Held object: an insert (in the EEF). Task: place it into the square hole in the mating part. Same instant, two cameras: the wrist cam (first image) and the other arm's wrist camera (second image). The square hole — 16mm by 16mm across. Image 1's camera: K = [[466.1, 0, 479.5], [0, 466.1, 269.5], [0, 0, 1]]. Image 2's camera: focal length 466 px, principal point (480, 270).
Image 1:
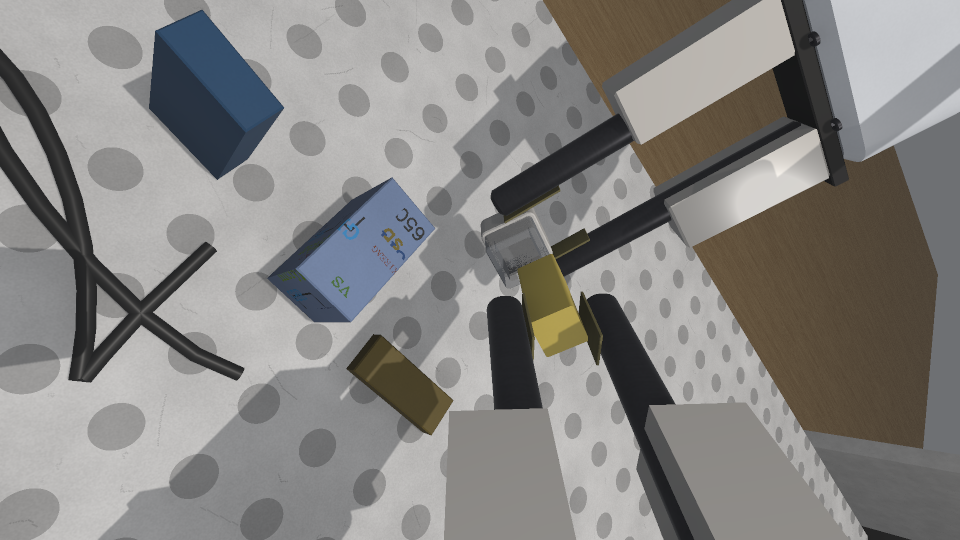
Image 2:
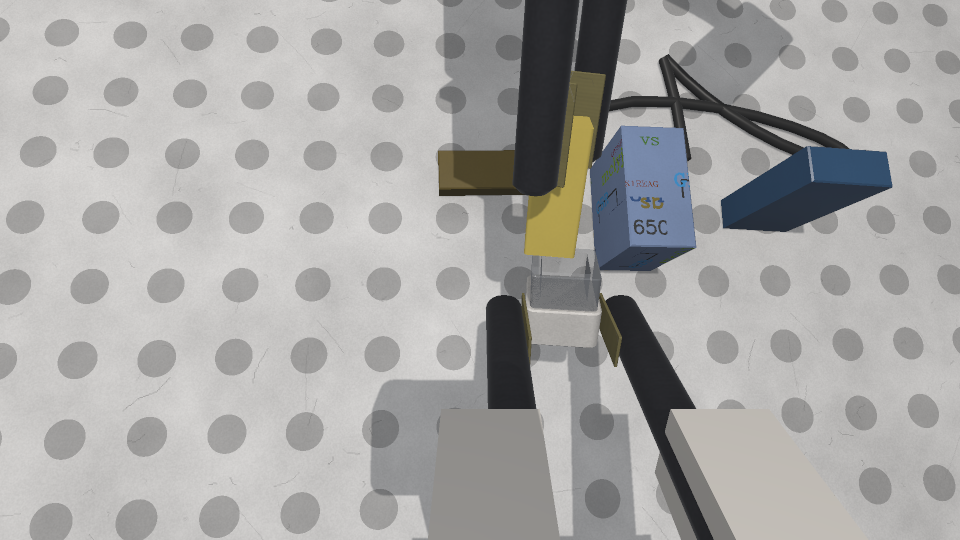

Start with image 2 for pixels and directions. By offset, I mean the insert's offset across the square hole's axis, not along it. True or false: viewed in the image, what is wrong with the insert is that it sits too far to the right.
False

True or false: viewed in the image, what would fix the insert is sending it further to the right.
True

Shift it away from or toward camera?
Away

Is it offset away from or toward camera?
Toward

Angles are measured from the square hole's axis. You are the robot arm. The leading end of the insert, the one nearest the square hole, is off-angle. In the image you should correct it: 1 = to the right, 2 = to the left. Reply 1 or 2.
1

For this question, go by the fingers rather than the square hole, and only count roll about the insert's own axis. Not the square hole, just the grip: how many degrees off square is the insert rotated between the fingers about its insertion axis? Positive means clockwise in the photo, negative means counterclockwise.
-26°

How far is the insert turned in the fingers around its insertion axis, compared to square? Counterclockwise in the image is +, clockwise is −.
26°

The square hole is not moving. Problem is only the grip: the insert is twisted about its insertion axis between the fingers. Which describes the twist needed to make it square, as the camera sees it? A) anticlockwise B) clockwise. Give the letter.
B
